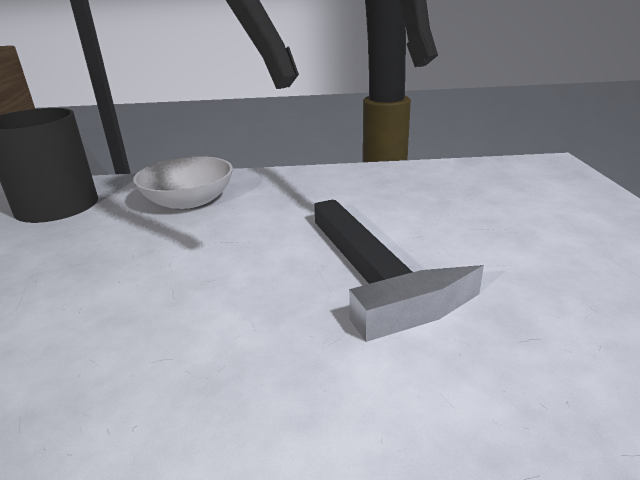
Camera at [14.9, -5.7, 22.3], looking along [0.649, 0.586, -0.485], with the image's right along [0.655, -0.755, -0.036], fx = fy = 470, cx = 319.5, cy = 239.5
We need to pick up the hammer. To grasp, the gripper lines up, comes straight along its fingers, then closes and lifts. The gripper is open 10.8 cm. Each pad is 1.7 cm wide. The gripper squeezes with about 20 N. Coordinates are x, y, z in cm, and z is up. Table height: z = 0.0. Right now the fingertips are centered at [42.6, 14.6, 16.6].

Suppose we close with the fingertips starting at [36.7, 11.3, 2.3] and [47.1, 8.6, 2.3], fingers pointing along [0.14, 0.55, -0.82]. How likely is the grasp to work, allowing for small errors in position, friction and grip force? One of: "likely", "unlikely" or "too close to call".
unlikely
